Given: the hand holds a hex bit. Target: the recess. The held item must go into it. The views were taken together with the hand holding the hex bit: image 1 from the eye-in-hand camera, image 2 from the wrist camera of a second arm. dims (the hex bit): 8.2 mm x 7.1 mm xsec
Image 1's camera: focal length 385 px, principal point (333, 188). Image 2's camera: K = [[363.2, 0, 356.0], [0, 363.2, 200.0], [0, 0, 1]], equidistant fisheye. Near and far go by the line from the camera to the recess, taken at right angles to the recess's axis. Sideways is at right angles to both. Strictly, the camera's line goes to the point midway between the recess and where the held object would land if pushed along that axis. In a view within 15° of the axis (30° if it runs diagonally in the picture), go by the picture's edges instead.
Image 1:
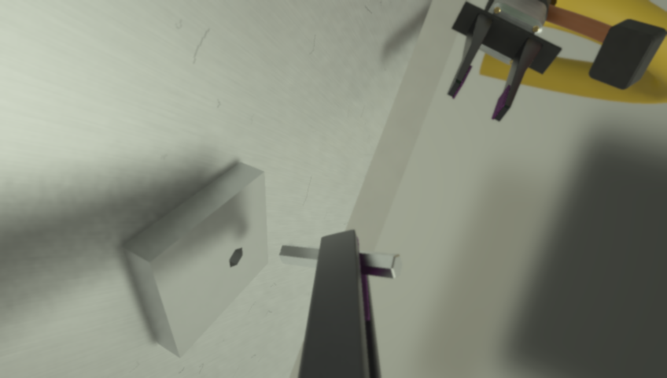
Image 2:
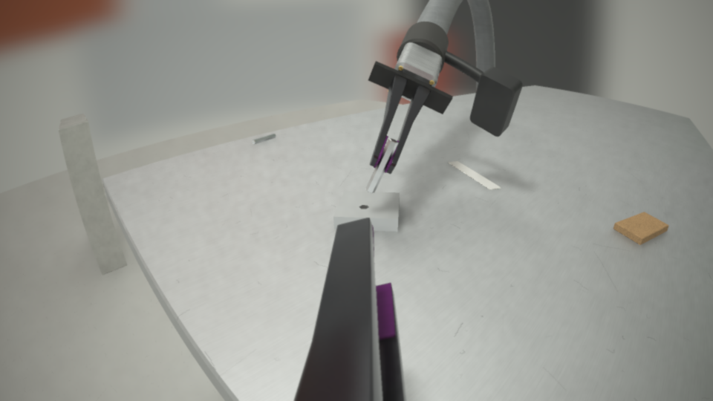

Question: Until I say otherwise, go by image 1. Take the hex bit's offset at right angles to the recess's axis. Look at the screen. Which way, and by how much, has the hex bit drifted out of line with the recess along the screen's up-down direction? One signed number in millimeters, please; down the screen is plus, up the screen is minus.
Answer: -10 mm

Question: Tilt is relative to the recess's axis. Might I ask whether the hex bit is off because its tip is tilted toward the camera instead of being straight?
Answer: No

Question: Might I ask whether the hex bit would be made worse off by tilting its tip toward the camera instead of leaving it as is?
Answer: No

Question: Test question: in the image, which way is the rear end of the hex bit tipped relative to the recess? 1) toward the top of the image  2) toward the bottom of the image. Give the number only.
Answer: 1

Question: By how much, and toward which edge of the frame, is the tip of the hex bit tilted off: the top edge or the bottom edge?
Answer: 14° toward the bottom edge

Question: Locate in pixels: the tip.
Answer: (285, 253)

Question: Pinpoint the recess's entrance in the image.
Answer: (236, 257)

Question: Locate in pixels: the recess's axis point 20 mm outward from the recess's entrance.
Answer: (277, 278)

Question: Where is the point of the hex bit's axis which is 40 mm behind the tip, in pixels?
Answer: (377, 264)

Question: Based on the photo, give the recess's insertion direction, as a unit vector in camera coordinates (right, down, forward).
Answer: [-0.88, -0.34, 0.34]

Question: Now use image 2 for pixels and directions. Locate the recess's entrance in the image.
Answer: (364, 207)

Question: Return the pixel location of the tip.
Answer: (369, 190)

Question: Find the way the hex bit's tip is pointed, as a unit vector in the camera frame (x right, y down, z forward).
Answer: [-0.38, 0.82, 0.42]

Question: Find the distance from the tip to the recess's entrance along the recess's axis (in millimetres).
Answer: 18 mm

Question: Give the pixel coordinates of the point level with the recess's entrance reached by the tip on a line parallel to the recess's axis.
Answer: (370, 211)

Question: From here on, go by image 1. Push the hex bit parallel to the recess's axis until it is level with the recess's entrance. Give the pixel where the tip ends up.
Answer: (247, 235)
